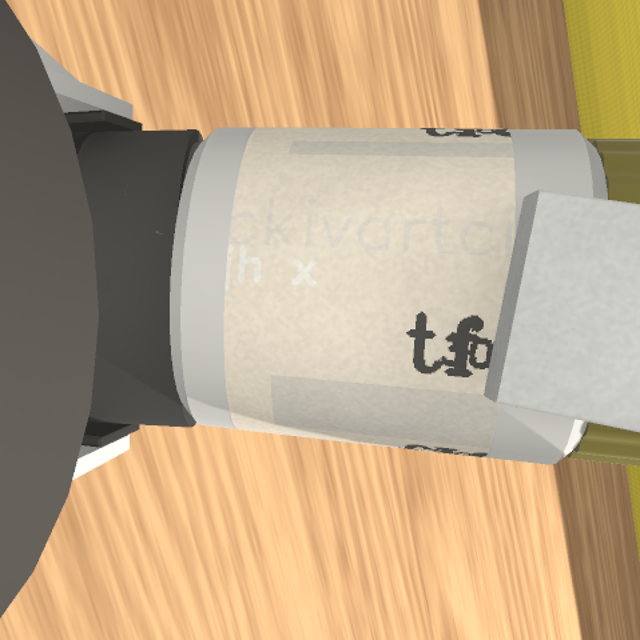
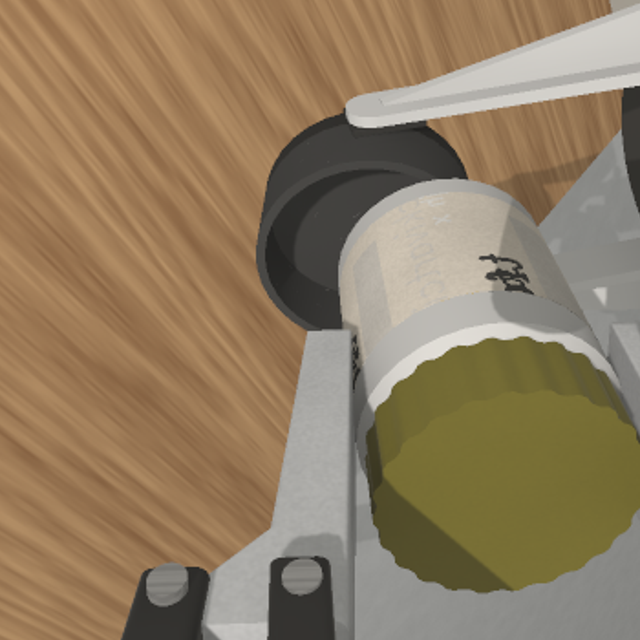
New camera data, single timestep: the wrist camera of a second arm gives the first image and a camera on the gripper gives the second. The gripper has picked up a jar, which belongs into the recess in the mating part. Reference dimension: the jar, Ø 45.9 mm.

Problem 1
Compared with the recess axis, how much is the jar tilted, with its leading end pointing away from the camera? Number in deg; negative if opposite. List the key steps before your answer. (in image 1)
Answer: Leading end at (202, 276)
30 mm back along its center line: (406, 288)
If it were straight, that would be at (405, 279)
The difference has a component of 1.7 px towards the camera
At about 0.66 px/mm, that's 1.7 / 0.66 = 2.6 mm
Its rear end leans asin(2.6 / 30) = 5° that way, so its leading end points away from the camera
So: 5
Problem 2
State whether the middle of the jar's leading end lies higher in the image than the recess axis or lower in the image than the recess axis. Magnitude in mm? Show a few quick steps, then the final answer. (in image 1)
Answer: Leading end at (202, 276), recess at (197, 278)
Gap along the axis ≈ 2.9 mm
Pushed straight in, it lands at (184, 275)
Its miss has a component of 2.7 px up in the image
Scale that way ≈ 6.04 px/mm
Offset = 2.7 / 6.04 = 0.4 mm
So: 0.4 mm higher
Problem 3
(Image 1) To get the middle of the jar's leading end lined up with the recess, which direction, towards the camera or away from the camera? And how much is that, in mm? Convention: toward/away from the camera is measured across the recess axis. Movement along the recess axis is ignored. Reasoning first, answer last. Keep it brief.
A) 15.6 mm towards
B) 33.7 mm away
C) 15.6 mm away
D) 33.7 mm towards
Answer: Image 1: leading end at (202, 276), recess at (197, 278)
Image 2: leading end at (440, 265), recess at (369, 258)
Let g be the gap along the axis, d the offset away from image 1's camera, and s the offset downward in image 1
s ≈ -0.4 mm
In image 1 it looks 0.9 mm out along the axis: 0.99 g + 0.13 d = 0.9
In image 2 it looks 15.6 mm across the axis (right is positive): -1.0 d - 0.02 s = 15.6
Solving: g = 3.0 mm, d = -15.6 mm
So: C
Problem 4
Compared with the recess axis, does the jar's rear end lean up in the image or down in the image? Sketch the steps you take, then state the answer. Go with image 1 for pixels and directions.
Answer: Leading end at (202, 276)
30 mm back along its center line: (406, 288)
If it were straight, that would be at (405, 279)
The difference has a component of 9.1 px down in the image
At about 6.81 px/mm, that's 9.1 / 6.81 = 1.3 mm
Its rear end leans asin(1.3 / 30) = 2° that way, so its leading end points up in the image
So: down
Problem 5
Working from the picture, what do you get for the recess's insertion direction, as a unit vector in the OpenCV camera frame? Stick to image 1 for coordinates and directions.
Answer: [-0.97, -0.02, 0.24]
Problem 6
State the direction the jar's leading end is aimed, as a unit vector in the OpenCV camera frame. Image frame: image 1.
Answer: [-0.95, -0.06, 0.32]
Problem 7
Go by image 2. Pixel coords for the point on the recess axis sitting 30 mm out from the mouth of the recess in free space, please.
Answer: (372, 351)
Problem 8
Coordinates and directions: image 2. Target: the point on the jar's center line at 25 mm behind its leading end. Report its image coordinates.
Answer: (462, 337)
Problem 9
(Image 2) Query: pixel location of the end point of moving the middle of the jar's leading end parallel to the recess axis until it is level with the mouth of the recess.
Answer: (439, 257)
